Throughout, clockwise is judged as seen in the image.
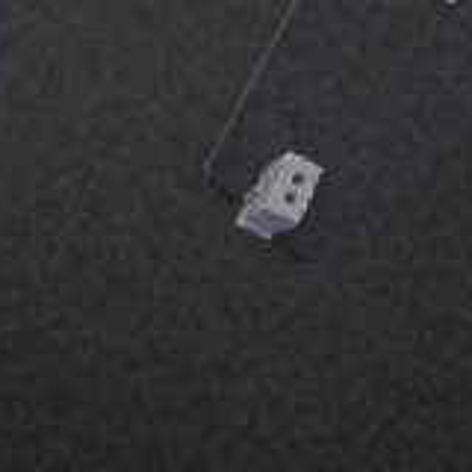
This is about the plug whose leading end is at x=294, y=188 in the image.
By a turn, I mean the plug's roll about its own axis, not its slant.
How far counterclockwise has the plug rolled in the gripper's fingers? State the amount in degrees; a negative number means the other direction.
+15
